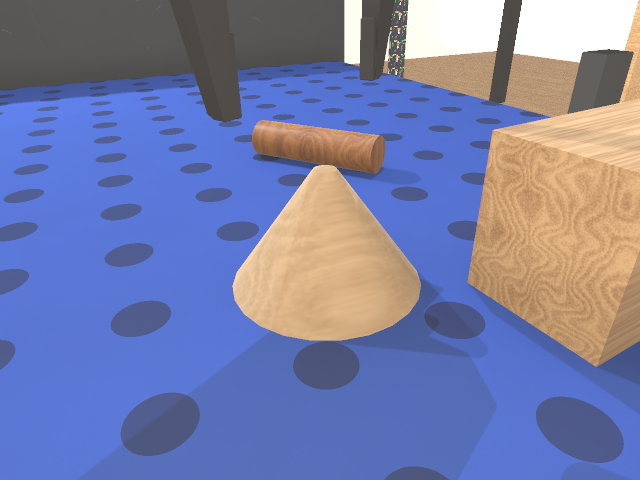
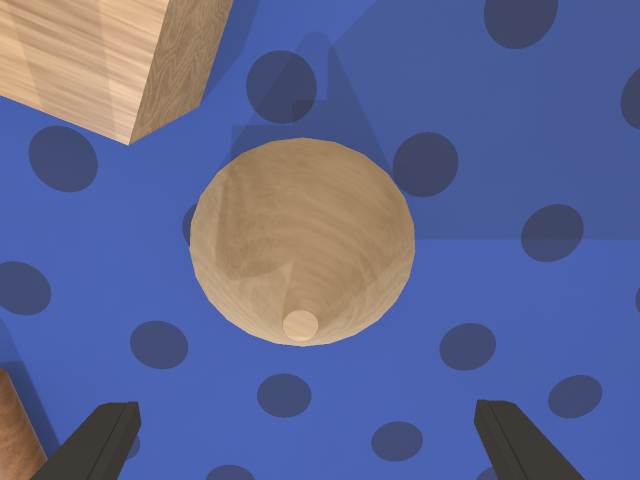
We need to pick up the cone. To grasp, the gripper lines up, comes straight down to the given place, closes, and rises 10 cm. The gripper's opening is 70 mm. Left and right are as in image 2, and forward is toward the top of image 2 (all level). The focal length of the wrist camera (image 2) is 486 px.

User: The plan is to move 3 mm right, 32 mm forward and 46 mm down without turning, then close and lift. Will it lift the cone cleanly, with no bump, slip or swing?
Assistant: No.
